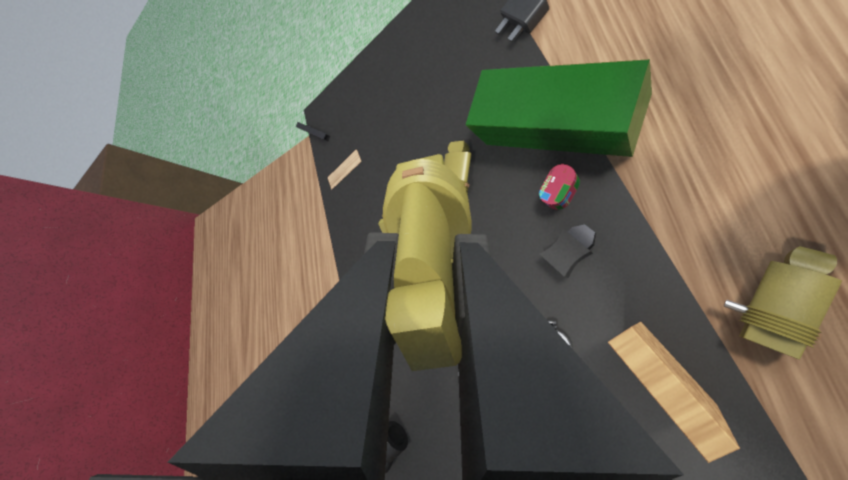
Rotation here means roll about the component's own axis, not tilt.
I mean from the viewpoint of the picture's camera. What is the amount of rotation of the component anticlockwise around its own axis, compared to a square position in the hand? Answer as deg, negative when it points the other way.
15

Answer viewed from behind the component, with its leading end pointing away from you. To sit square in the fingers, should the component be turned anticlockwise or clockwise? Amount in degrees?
Clockwise, 15 degrees
